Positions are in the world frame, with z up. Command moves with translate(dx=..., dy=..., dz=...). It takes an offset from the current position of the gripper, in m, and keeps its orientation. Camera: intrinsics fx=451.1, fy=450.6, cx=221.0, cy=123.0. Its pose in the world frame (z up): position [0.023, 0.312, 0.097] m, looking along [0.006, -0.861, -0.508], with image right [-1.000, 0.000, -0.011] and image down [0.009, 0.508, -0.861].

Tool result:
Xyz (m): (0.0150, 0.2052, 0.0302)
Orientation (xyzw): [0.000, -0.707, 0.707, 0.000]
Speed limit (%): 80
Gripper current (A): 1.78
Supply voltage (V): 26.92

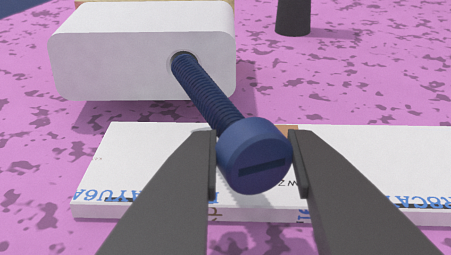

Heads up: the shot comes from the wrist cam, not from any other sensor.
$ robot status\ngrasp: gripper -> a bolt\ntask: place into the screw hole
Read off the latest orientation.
[0.000, -0.707, 0.707, 0.000]

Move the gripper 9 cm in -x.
translate(dx=-0.0900, dy=0.0000, dz=0.0000)
